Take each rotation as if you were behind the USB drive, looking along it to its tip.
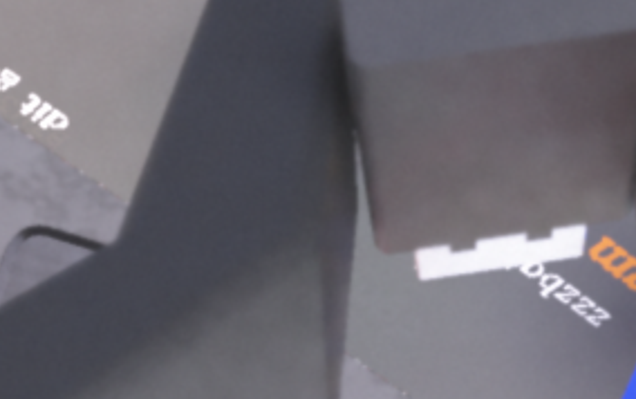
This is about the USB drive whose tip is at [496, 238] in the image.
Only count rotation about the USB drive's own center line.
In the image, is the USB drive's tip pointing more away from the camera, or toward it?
away

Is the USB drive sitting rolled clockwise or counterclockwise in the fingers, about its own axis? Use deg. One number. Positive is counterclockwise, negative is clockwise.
9
